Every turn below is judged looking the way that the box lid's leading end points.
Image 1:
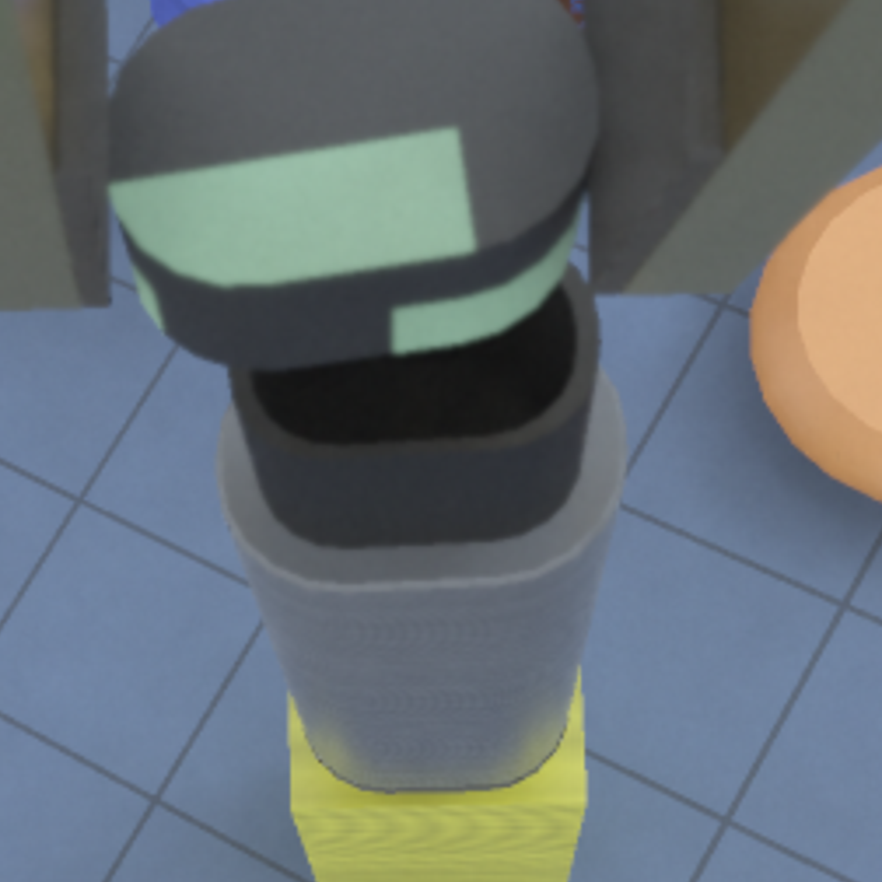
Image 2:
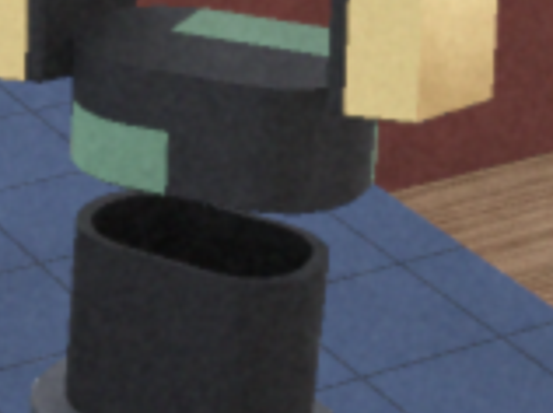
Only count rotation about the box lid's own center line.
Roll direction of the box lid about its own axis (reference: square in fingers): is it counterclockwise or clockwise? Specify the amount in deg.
counterclockwise, 5.2 degrees
